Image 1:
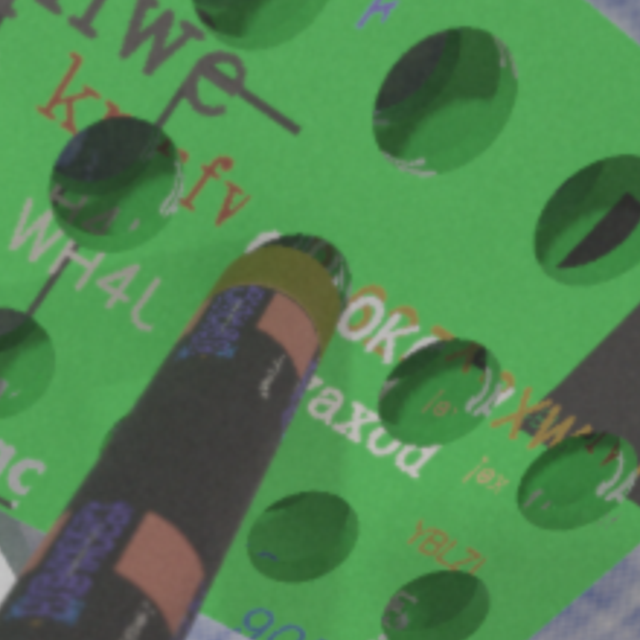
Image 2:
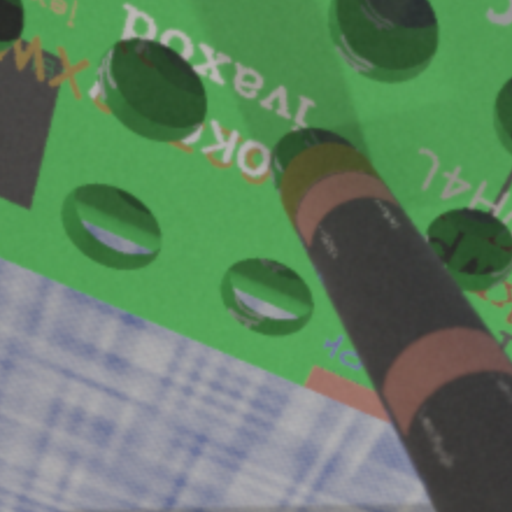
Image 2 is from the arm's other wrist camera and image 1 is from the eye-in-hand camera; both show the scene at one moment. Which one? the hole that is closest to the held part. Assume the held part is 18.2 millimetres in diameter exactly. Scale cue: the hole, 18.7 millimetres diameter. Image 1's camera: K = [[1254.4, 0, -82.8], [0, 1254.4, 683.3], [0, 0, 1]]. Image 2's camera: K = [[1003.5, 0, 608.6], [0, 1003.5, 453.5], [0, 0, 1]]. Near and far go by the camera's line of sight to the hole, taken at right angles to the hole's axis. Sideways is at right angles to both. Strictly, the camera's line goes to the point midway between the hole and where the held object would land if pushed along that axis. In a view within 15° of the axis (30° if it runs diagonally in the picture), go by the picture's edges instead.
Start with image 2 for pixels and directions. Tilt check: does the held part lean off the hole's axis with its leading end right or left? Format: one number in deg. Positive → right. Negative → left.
-20

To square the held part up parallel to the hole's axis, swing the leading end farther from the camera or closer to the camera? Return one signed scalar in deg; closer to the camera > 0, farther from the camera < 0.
16

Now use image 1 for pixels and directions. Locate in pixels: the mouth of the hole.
[286, 296]

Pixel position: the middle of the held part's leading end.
[275, 306]

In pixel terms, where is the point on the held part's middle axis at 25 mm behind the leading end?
[230, 384]

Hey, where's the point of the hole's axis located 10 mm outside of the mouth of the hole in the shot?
[302, 326]

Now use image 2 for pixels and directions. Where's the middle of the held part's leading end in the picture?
[329, 190]

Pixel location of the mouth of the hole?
[320, 175]

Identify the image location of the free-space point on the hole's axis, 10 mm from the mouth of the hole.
[308, 200]

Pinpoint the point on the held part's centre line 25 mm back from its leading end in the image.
[364, 247]

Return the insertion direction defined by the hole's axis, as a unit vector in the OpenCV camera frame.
[0.00, -0.65, 0.76]

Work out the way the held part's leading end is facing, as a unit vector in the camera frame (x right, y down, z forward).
[-0.43, -0.57, 0.70]

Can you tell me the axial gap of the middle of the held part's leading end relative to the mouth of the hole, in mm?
4.6

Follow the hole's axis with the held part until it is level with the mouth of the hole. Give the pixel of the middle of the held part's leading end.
[335, 178]

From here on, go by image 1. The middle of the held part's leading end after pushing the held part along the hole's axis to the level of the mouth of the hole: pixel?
[269, 292]

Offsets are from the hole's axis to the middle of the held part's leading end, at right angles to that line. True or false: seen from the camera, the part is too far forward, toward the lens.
True

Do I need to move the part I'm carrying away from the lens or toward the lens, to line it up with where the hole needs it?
I need to move it away from the lens.
